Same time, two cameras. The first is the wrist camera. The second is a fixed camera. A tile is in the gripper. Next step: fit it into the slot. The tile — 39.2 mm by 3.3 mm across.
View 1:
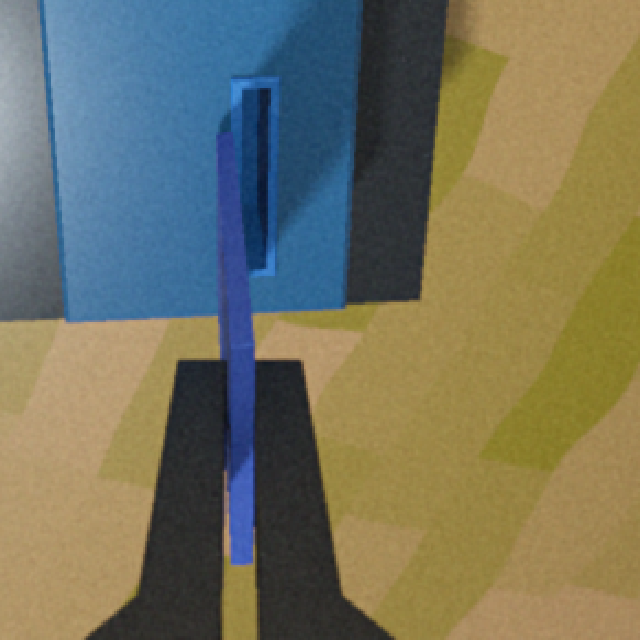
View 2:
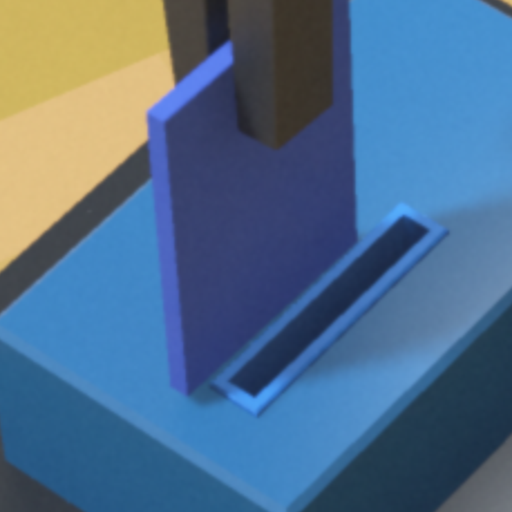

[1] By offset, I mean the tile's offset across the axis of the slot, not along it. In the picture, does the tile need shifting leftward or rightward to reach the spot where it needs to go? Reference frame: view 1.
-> It needs shifting rightward.
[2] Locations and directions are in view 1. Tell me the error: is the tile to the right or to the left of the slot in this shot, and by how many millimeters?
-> To the left, 7 millimeters
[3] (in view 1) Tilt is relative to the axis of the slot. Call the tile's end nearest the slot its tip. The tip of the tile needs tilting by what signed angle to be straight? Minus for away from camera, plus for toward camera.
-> +2°
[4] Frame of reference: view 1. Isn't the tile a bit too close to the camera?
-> No
